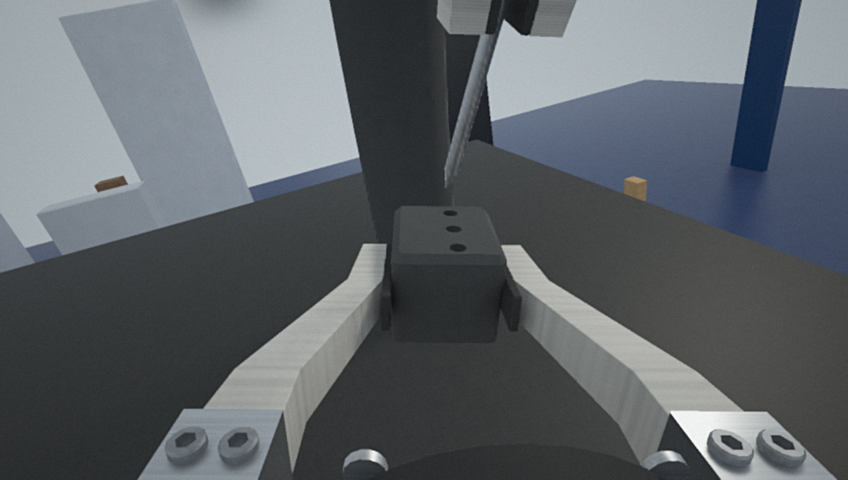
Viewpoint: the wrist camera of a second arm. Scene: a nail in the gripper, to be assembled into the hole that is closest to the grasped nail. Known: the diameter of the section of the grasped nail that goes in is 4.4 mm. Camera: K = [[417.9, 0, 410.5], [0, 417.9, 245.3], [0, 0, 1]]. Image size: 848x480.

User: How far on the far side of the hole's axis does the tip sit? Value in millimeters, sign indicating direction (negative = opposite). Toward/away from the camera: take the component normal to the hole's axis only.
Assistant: +0.4
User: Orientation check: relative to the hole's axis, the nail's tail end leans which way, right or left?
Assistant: Right
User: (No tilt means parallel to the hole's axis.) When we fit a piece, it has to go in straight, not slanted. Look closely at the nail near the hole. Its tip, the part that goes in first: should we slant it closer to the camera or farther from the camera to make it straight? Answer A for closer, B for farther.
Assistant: A
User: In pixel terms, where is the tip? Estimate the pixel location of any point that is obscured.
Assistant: (446, 187)
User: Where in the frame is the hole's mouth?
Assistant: (453, 229)
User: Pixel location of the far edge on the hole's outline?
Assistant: (453, 225)
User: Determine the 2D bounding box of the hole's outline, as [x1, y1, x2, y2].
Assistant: [445, 225, 461, 232]
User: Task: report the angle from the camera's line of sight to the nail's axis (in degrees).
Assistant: 58°
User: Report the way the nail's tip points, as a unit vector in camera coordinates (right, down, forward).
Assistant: [-0.18, 0.73, 0.65]
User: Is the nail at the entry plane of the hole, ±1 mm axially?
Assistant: No
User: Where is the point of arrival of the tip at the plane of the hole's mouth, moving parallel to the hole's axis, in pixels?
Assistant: (444, 227)
